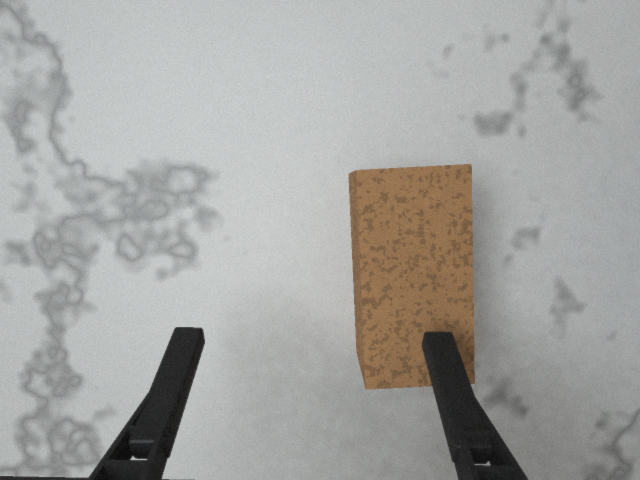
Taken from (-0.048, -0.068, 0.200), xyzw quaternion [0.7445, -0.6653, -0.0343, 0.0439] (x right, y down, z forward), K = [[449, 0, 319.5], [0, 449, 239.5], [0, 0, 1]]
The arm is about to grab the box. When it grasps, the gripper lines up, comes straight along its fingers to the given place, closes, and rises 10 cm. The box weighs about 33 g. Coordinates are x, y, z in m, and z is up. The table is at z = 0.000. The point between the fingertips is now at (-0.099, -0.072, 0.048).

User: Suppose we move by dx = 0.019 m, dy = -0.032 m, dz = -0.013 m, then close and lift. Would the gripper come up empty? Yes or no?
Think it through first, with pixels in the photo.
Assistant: Open fingertips: (304, 283) and (507, 287)
Their height above the table: 0.035 m
Way in: clear.
The fingers overlap it by 0.006 m from their tips.
Width at the pads: 0.040 m
Once gripped, the pads press on it head-on.
Weight: about 33 g
Center of mass: (406, 270)
The pads can hold that.
Answer: No
